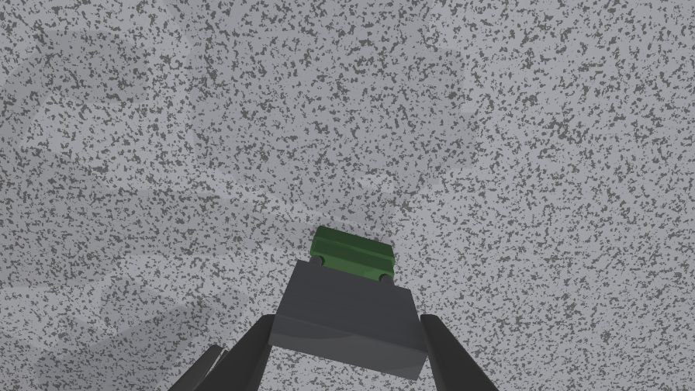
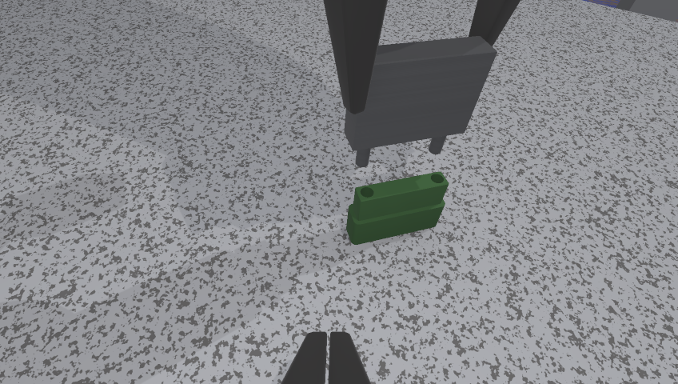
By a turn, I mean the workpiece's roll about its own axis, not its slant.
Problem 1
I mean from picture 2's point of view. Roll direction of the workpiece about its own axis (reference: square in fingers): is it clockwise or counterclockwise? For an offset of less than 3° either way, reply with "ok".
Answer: clockwise

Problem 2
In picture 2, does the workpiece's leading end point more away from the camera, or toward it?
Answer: away

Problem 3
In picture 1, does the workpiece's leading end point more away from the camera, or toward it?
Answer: away

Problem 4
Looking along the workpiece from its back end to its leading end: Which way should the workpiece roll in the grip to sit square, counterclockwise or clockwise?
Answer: counterclockwise
